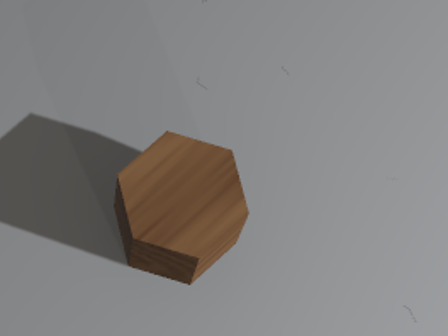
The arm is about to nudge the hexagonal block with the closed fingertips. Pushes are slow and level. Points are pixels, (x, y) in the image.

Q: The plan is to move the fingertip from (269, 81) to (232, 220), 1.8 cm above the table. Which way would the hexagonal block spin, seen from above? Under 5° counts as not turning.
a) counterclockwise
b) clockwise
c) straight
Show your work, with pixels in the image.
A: In the image, it goes mostly down.
The center of mass is at (178, 209).
The push's line passes right of the center of mass.
Pushing down, right of the center of mass, turns it clockwise.
Answer: b
